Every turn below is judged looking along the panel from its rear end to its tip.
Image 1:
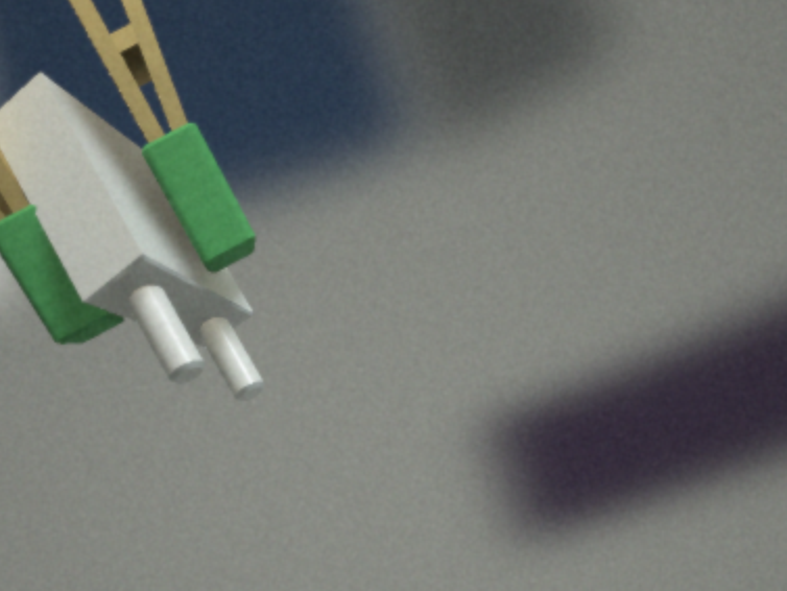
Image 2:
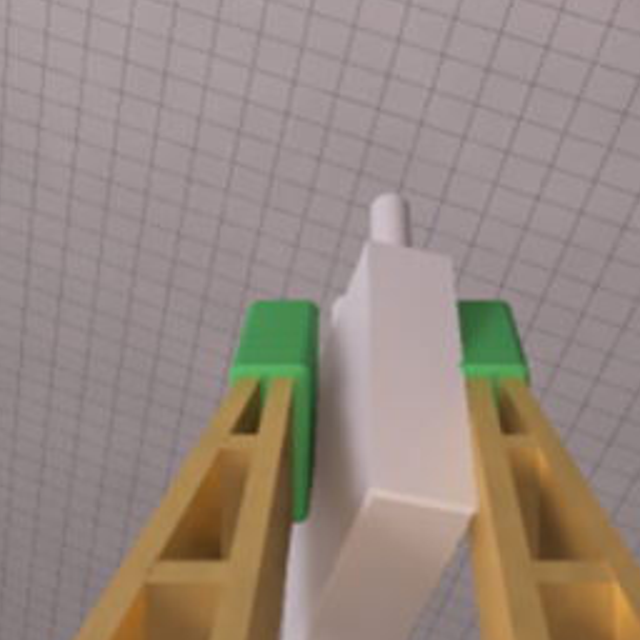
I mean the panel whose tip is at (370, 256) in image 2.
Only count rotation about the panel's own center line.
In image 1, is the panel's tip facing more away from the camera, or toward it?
toward
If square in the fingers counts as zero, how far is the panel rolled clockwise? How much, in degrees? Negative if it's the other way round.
17
